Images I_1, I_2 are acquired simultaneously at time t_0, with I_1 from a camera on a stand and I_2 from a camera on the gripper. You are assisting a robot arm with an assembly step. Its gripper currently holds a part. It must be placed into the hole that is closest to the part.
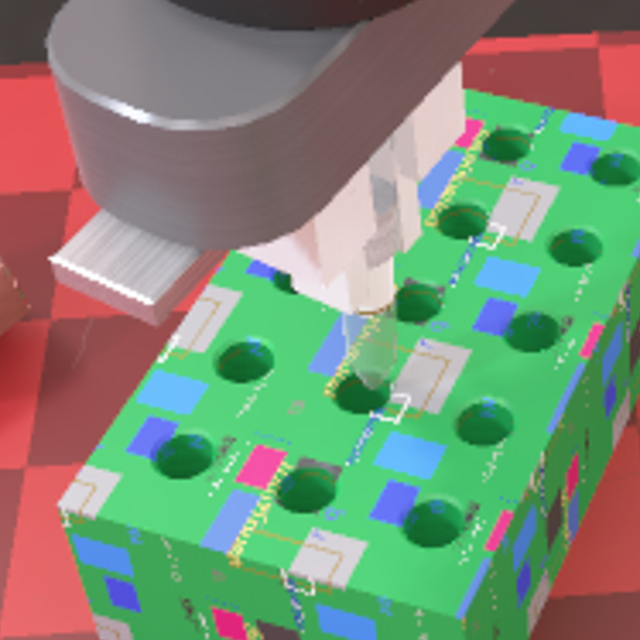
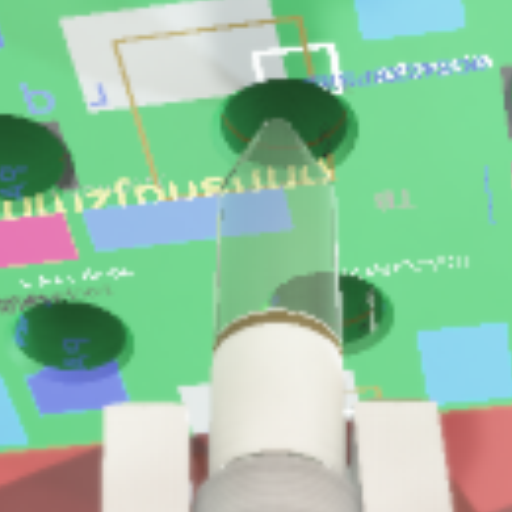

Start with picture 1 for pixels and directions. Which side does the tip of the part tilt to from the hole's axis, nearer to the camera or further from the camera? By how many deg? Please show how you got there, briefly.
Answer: If it were straight, the part would be seen about 42° from end-on
It's seen about 41° from end-on
Its back end leans 42 - 41 = 1° nearer to the camera, so its tip points further from the camera
Answer: 1° further
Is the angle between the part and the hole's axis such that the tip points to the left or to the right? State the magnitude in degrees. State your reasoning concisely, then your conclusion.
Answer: Tip at (373, 385)
30 mm back along its center line: (367, 282)
If it were straight, that would be at (358, 279)
The difference has a component of 8.9 px to the right
At about 5.35 px/mm, that's 8.9 / 5.35 = 1.7 mm
Its back end leans asin(1.7 / 30) = 3° that way, so its tip points to the left
Answer: 3° left
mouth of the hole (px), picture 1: (363, 389)
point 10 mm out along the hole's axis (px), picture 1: (358, 355)
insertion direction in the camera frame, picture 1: [-0.01, 0.71, 0.70]
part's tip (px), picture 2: (276, 127)
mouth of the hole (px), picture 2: (284, 131)
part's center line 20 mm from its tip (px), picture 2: (277, 297)
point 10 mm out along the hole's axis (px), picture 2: (286, 215)
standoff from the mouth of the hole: 1.7 mm
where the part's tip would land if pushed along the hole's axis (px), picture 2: (276, 114)
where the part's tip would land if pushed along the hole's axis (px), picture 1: (374, 391)
